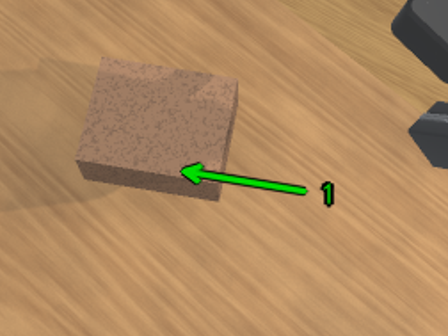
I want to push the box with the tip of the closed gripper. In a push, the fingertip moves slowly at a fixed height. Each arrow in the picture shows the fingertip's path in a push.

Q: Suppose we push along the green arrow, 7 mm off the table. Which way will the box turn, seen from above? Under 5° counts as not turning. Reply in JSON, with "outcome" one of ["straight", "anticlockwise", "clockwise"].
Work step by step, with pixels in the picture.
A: The push goes from (304, 191) to (184, 171).
In the picture, it goes mostly left.
The center of mass is at (160, 129). Projected to the push's height, it's at (162, 136).
The push's line passes below the center of mass.
Pushing left, below the center of mass, turns it clockwise.
Answer: {"outcome": "clockwise"}
